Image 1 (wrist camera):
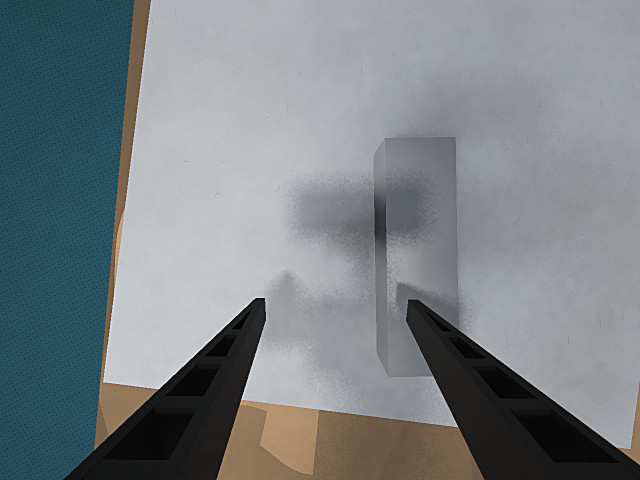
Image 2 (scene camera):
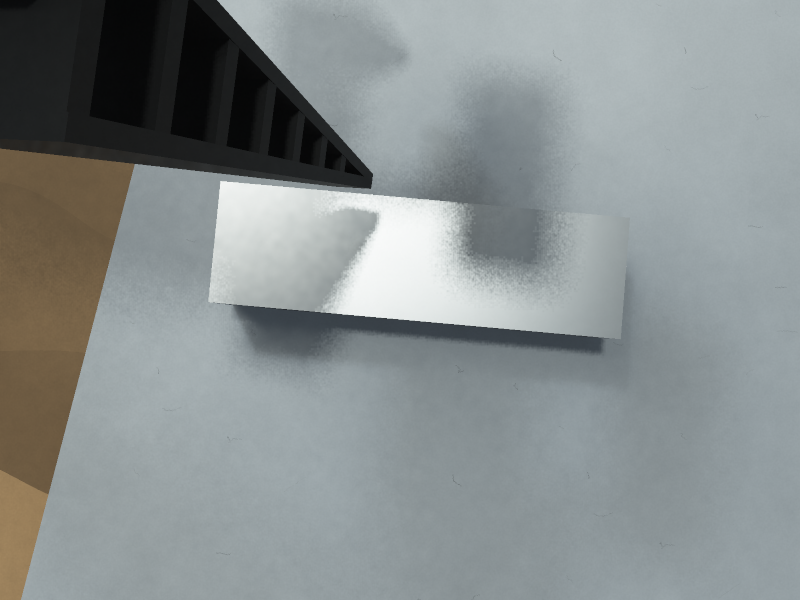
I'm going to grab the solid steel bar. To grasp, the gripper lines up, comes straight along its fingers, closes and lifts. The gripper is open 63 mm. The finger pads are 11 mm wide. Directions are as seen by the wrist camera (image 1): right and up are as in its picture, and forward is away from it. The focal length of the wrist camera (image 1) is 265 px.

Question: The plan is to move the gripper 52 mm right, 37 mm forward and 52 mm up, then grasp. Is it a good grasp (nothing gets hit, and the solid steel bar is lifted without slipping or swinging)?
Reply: No

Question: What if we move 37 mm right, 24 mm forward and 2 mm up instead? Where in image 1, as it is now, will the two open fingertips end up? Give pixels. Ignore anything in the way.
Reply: [344, 293] and [462, 294]
